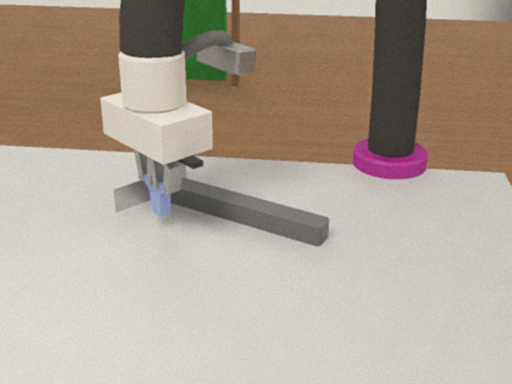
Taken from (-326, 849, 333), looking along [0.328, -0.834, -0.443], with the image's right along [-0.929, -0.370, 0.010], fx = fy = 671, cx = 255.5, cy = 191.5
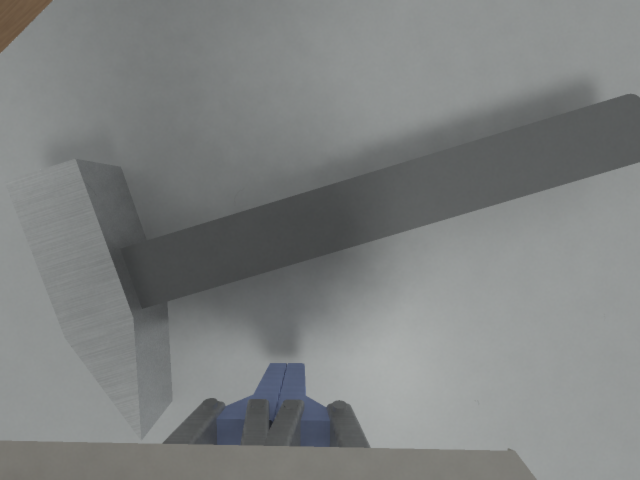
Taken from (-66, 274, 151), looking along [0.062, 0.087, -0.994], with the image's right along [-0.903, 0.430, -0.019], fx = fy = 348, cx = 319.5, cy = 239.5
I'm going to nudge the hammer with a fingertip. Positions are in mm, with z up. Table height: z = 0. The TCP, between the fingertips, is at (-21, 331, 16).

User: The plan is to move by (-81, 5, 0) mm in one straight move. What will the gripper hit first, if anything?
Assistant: Nothing

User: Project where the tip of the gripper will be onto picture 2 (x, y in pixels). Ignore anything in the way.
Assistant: (475, 308)

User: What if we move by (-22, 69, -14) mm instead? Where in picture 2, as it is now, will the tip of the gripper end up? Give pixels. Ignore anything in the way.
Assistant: (399, 472)
